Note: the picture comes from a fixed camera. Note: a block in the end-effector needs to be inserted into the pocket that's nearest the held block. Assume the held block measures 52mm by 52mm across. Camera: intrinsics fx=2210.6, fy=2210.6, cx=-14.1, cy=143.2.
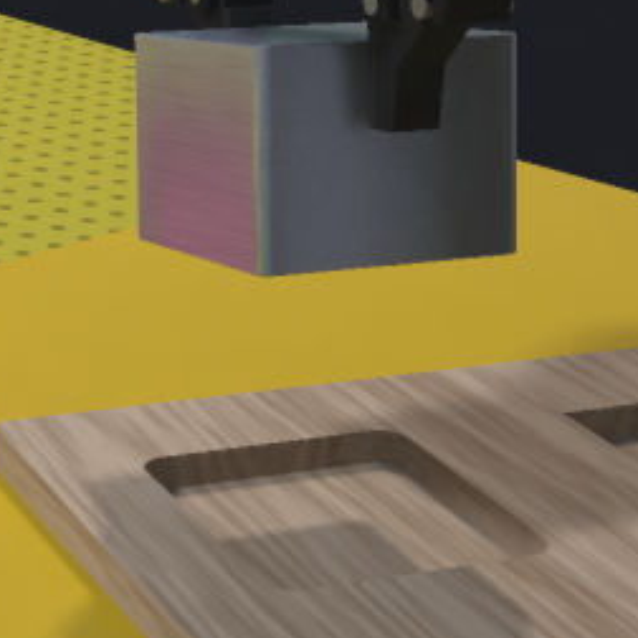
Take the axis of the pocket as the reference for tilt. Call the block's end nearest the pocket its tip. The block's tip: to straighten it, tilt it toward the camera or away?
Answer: Away, by 9°.
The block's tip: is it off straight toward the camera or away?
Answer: Toward, by 9°.
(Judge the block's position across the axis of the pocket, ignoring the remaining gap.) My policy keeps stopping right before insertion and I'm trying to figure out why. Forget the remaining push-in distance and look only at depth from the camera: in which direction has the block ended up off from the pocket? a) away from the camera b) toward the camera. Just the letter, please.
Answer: a
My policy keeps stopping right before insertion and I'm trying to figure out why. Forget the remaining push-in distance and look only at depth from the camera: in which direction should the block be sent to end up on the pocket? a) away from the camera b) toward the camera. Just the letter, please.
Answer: b
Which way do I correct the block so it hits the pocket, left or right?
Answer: right
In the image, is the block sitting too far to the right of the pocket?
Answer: No
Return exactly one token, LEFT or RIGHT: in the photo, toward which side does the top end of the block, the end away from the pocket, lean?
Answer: LEFT
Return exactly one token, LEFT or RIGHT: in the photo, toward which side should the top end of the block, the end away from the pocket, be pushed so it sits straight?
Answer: RIGHT
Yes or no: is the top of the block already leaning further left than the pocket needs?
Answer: yes
